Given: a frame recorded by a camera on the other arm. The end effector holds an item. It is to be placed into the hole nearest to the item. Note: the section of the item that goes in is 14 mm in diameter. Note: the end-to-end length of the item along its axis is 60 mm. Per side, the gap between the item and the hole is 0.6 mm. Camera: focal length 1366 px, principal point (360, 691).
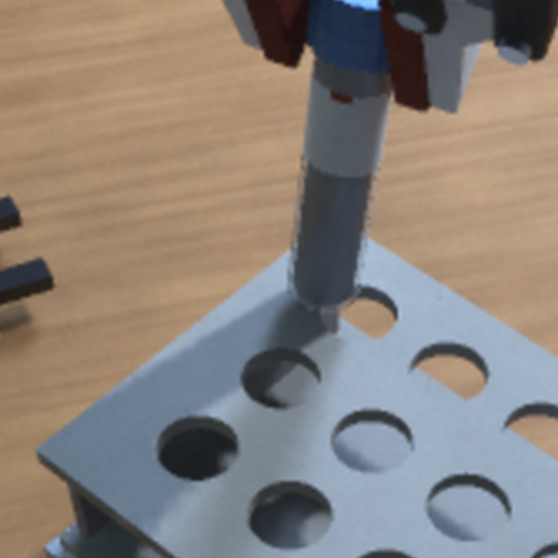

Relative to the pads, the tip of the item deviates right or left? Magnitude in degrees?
0°

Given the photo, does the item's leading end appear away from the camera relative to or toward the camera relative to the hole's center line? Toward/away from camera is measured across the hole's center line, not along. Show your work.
Tip at (322, 291), hole at (359, 313)
Gap along the axis ≈ 2.7 mm
Pushed straight in, it lands at (321, 301)
Its miss has a component of 10.2 px away from the camera
Scale that way ≈ 3.76 px/mm
Offset = 10.2 / 3.76 = 2.7 mm
Final answer: away

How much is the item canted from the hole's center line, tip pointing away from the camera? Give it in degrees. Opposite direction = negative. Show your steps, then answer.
Tip at (322, 291)
50 mm back along its center line: (358, 43)
If it were straight, that would be at (324, 61)
The difference has a component of 23.0 px away from the camera
At about 3.93 px/mm, that's 23.0 / 3.93 = 5.9 mm
Its rear end leans asin(5.9 / 50) = 7° that way, so its tip points toward the camera
Final answer: -7

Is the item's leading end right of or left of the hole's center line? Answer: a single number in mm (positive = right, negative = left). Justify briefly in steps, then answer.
Tip at (322, 291), hole at (359, 313)
Gap along the axis ≈ 2.7 mm
Pushed straight in, it lands at (321, 301)
Its miss has a component of 37.5 px left
Scale that way ≈ 5.12 px/mm
Offset = 37.5 / 5.12 = 7.3 mm
Final answer: -7.3

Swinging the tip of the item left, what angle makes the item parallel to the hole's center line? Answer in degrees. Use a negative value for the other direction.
-6

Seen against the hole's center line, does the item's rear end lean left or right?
right

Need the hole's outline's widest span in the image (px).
78

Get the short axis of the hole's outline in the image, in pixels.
57

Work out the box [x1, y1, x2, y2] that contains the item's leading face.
[289, 270, 354, 312]

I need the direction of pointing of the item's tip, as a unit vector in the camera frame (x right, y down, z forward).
[-0.14, 0.58, 0.80]
